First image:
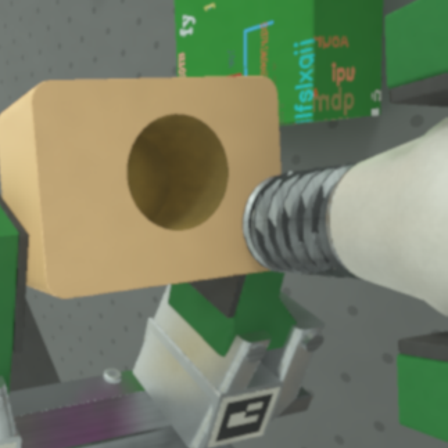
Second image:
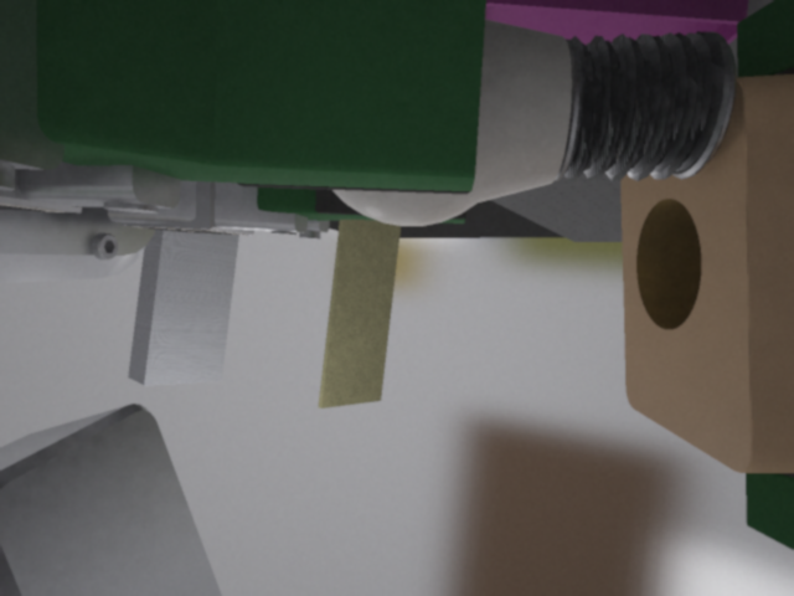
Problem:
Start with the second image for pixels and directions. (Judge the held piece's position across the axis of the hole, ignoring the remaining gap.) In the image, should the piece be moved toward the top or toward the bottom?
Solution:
Bottom
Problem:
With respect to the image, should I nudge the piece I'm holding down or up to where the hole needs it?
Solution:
down
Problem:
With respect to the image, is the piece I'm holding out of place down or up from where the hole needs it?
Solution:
up
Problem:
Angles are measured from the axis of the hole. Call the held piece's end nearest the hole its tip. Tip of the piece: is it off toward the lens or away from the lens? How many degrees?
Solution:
Toward the lens, 2°
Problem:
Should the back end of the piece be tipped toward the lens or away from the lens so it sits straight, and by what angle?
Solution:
Toward the lens, 2°
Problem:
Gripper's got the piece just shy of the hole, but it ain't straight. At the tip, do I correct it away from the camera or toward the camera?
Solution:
Away
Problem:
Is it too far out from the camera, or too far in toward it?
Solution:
Too far in toward the camera, 6 mm.
